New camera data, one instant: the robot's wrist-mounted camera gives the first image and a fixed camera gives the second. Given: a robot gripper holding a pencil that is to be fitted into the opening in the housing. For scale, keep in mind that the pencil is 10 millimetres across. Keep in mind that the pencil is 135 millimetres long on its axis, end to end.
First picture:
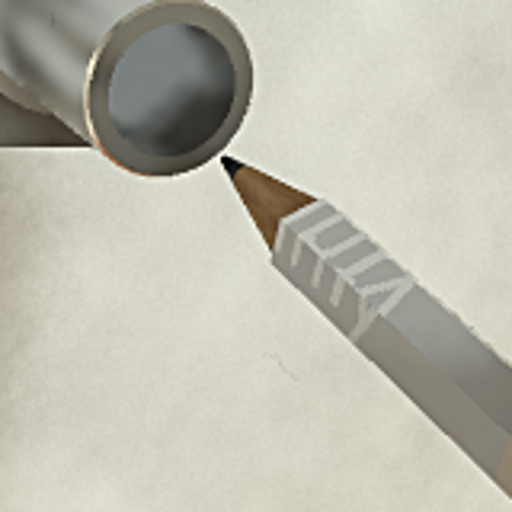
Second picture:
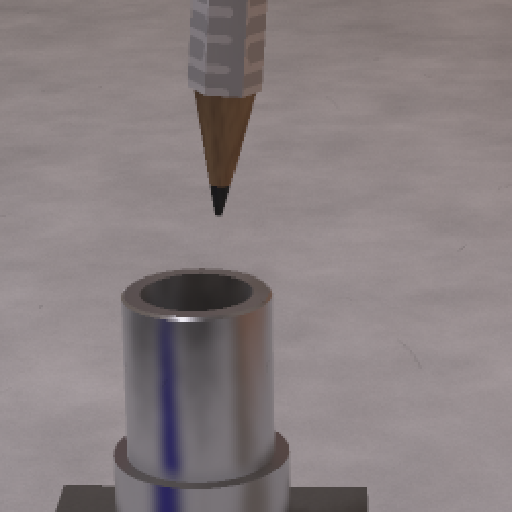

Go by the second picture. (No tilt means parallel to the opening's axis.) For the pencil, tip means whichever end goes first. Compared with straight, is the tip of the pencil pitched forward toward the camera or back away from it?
The tip is pitched back away from the camera.

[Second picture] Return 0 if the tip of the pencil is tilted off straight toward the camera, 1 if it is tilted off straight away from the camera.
1

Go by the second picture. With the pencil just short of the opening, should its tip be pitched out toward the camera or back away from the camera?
Out toward the camera

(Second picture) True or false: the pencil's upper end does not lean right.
false

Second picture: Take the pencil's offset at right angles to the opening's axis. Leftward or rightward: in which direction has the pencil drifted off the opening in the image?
Rightward

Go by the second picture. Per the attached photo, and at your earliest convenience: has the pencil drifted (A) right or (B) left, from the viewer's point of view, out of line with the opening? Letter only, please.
A

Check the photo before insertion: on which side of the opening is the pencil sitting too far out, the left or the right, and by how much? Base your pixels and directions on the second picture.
The right, 3 mm
